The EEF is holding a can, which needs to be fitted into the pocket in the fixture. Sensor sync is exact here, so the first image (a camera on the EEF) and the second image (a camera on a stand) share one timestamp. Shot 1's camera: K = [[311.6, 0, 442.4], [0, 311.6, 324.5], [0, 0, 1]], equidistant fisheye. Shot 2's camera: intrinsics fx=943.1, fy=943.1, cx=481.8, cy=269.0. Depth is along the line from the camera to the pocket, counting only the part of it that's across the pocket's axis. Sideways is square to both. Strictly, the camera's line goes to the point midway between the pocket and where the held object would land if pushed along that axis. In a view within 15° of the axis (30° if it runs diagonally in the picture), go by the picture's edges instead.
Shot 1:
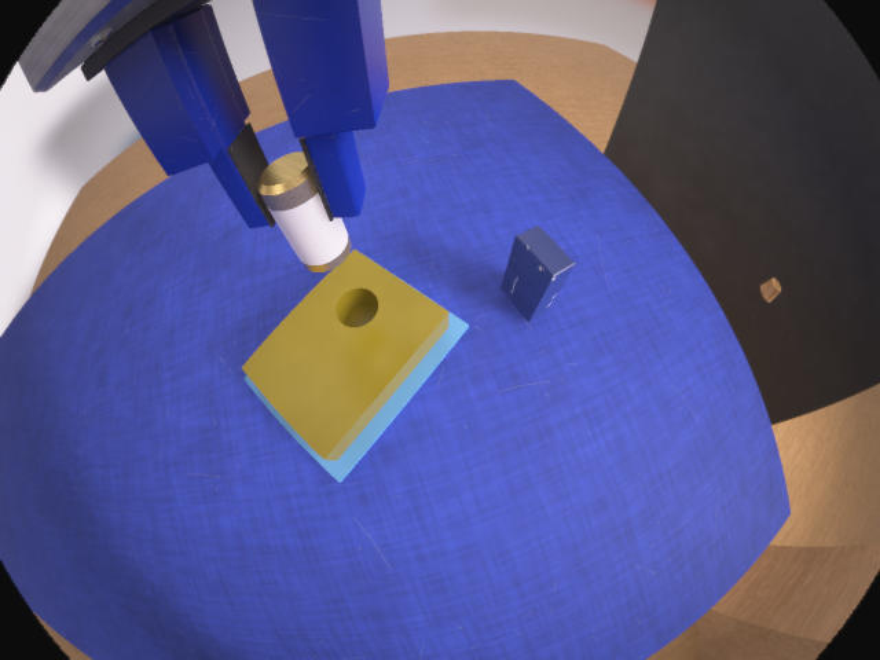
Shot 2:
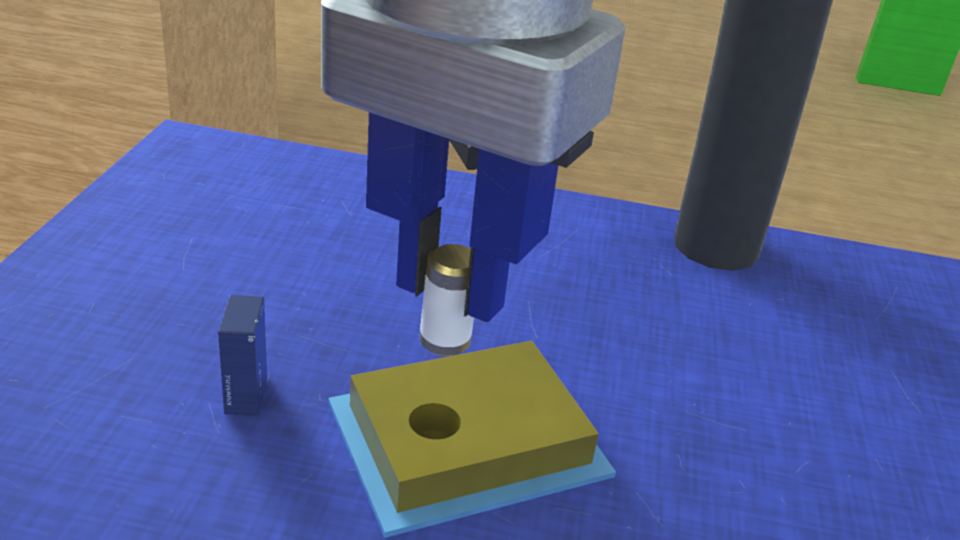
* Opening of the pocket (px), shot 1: (356, 307)
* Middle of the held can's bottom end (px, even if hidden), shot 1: (327, 254)
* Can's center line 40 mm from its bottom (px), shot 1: (288, 175)
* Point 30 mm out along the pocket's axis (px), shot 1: (340, 274)
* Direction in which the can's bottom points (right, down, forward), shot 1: [0.04, 0.44, 0.90]
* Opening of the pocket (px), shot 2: (434, 420)
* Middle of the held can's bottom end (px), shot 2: (444, 342)
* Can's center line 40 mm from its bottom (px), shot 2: (454, 263)
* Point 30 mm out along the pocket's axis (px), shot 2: (439, 368)
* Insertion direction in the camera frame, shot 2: [-0.10, 0.83, 0.55]
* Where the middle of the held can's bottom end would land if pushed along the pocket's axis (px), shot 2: (436, 422)
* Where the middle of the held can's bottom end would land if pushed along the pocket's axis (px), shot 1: (354, 306)
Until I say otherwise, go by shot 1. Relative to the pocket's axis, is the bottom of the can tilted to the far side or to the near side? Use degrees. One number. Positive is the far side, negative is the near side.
-2
